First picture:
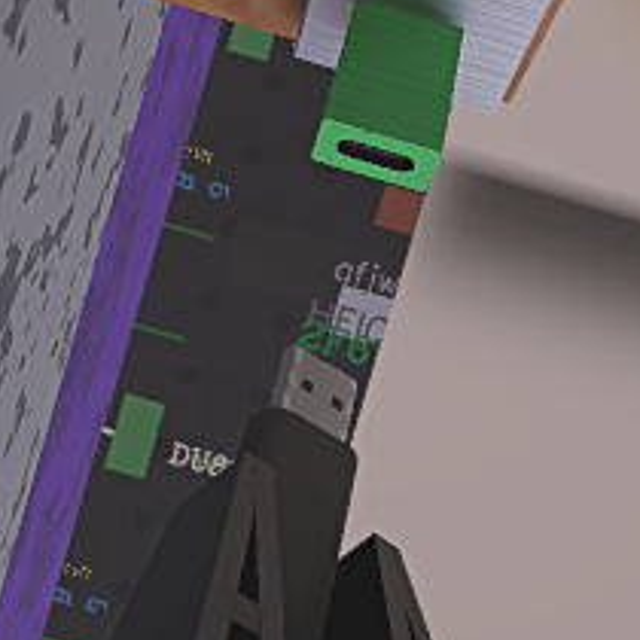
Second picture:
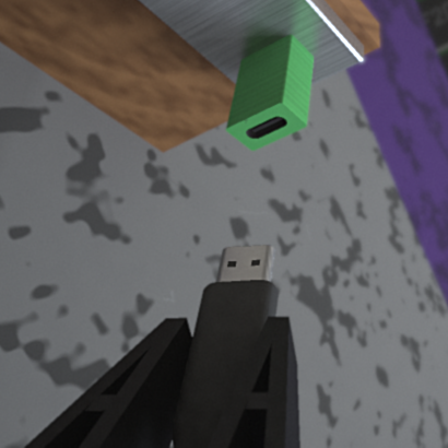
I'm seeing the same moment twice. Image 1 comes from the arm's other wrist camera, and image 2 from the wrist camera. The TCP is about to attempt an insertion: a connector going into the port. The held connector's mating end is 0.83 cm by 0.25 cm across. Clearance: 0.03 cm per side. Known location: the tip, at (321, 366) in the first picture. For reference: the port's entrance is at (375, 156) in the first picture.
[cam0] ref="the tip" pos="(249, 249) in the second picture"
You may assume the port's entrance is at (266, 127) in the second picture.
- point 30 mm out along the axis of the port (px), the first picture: (317, 408)
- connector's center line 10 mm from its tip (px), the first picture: (297, 466)
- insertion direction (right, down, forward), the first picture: [0.20, -0.71, 0.67]
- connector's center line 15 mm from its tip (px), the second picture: (232, 339)
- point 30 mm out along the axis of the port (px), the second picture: (243, 271)
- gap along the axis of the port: 25.4 mm
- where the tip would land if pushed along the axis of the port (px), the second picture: (267, 131)
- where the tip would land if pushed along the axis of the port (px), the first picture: (370, 159)

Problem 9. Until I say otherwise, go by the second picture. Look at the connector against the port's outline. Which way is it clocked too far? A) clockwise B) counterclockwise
A

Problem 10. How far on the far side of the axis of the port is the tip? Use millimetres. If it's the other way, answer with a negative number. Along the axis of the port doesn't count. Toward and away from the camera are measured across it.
0.9

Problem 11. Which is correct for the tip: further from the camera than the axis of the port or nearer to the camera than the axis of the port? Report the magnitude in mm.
0.9 mm further
